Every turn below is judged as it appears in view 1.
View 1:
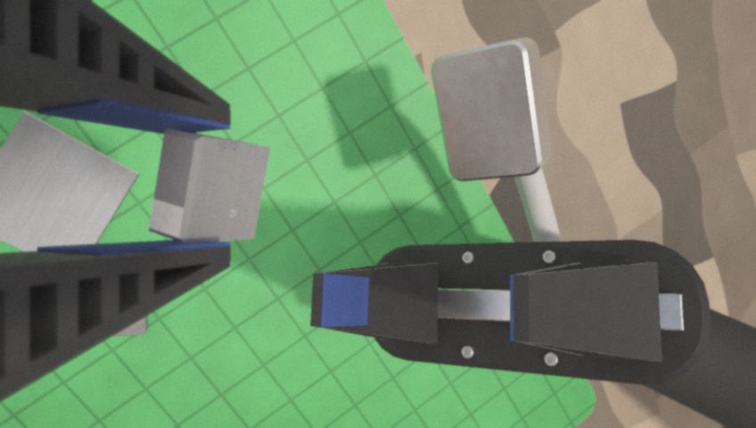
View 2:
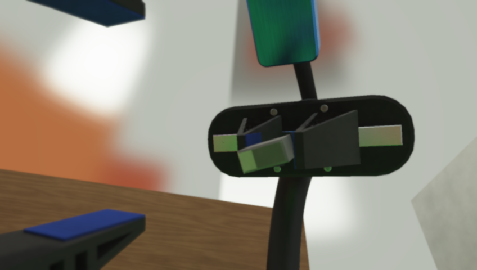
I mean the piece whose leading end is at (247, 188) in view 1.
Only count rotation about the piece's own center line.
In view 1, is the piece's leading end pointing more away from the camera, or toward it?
Away

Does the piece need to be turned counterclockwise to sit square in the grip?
Yes
